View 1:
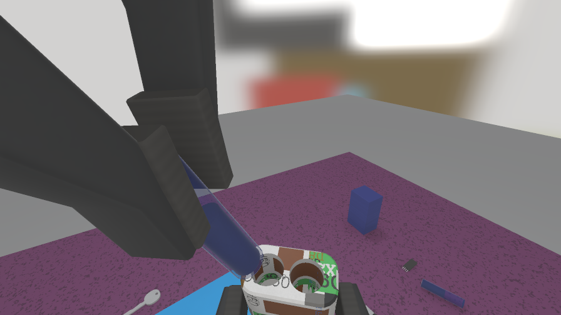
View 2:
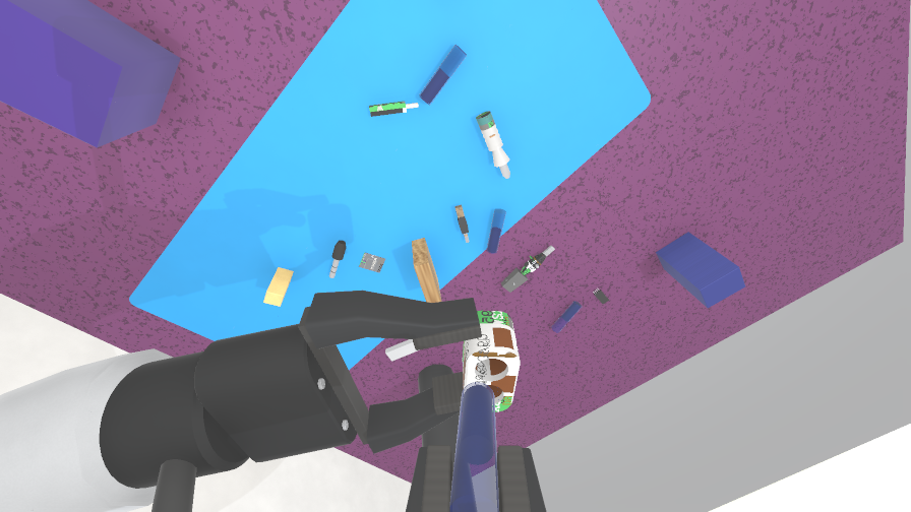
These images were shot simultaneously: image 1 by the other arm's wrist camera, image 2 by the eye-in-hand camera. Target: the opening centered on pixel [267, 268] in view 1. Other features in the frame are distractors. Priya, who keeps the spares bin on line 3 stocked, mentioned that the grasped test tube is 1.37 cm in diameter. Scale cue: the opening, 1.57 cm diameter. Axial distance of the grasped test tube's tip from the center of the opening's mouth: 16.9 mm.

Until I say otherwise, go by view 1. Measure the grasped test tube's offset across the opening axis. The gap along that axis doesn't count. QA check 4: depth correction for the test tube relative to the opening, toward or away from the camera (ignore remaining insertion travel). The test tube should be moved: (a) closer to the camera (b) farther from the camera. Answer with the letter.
b

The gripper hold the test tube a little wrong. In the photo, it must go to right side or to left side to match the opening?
Right side

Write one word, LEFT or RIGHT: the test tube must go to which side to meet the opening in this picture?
RIGHT

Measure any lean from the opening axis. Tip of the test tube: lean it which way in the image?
Left

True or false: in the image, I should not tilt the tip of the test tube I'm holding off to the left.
False
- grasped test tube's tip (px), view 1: (249, 262)
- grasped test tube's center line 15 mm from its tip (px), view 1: (229, 242)
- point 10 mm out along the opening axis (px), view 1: (265, 256)
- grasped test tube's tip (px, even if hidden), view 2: (478, 395)
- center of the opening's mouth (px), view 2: (491, 370)
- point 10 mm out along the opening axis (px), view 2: (493, 388)
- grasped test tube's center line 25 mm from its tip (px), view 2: (476, 437)
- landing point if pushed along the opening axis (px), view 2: (476, 363)
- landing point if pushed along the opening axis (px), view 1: (254, 283)

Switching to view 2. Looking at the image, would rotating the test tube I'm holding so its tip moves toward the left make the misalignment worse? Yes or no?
No

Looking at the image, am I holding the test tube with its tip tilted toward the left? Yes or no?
No
